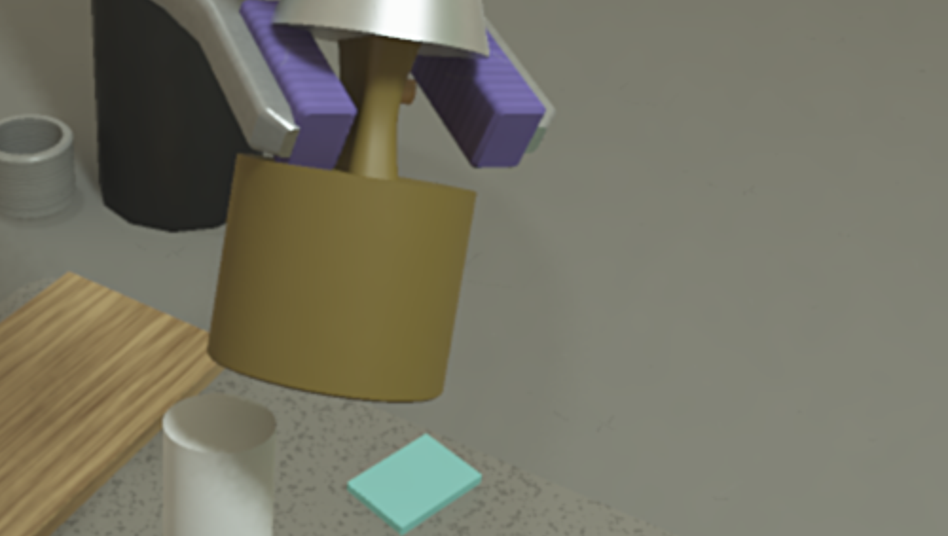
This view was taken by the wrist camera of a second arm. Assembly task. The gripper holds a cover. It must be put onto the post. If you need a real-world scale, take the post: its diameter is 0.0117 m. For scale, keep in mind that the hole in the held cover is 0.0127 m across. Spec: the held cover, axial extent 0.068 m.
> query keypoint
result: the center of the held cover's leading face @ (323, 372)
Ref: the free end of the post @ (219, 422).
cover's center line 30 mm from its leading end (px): (373, 68)
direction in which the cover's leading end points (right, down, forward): [-0.15, 0.99, 0.07]
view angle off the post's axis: 58.3°
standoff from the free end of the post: 8.4 mm
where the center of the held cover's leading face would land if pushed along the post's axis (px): (319, 445)
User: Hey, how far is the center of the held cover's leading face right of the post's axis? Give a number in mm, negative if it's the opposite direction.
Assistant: 10.3
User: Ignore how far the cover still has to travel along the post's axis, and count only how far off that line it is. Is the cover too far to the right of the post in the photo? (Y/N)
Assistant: Y
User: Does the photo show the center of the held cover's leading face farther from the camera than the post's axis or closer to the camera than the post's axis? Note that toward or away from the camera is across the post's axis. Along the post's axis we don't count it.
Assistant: closer
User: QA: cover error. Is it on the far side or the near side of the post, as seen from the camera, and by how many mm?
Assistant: Near side, 3.5 mm
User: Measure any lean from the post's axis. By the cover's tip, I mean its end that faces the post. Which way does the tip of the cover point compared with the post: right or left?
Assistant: Left
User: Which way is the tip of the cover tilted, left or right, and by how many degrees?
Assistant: Left, 7.1 degrees
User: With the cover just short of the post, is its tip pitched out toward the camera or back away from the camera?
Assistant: Out toward the camera
